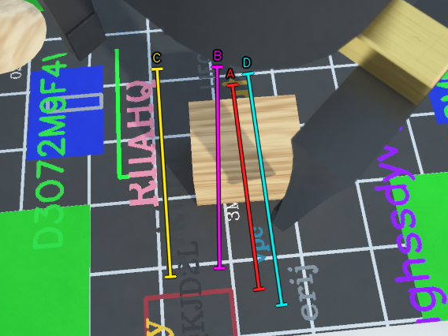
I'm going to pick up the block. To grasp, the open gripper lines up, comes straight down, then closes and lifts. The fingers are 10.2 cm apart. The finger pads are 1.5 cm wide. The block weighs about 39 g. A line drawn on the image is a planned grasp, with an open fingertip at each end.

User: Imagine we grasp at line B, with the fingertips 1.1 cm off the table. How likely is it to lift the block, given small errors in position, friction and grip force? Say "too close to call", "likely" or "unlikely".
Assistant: likely
